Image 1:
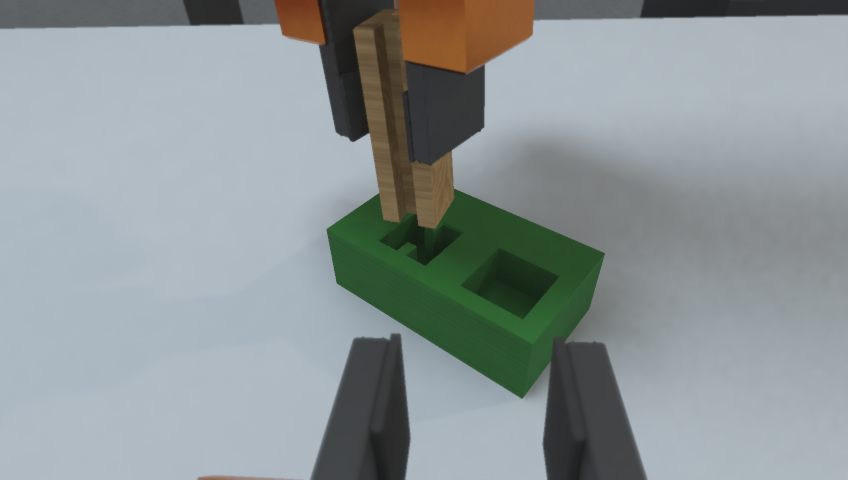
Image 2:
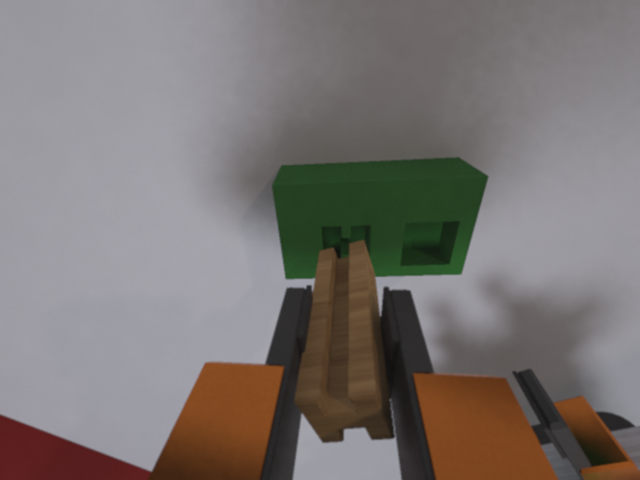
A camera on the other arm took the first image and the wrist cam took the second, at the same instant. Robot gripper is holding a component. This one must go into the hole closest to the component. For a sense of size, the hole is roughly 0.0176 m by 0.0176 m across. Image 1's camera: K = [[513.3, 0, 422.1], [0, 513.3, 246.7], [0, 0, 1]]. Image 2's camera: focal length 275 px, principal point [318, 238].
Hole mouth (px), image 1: [420, 235]
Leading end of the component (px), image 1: [419, 209]
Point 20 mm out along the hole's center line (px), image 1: [418, 179]
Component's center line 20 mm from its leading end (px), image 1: [413, 146]
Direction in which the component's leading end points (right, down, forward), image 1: [0.08, 0.78, 0.62]
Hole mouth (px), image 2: [345, 247]
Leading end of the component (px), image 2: [348, 262]
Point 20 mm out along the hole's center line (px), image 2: [350, 281]
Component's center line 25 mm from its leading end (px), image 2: [347, 317]
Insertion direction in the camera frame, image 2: [0.02, -0.52, 0.86]
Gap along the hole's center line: 9.8 mm
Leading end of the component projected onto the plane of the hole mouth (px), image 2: [346, 247]
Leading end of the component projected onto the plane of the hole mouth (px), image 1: [420, 236]
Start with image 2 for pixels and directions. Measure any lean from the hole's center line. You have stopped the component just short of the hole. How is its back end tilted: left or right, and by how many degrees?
Left, 4°
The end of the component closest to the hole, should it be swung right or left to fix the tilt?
It should be swung left.
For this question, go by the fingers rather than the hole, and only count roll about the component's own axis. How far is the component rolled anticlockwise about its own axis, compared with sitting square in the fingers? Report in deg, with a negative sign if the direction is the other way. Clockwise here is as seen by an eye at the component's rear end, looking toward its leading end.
17
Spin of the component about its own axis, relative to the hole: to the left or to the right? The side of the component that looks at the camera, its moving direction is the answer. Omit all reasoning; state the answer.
Left
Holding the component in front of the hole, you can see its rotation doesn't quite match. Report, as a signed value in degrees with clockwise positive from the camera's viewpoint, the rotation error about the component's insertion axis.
-17 degrees
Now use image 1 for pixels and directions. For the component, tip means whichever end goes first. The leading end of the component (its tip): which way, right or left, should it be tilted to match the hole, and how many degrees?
Left, 3°
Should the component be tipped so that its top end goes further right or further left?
right
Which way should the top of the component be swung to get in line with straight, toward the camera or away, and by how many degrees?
Toward the camera, 3°
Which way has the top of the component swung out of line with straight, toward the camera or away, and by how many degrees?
Away from the camera, 3°
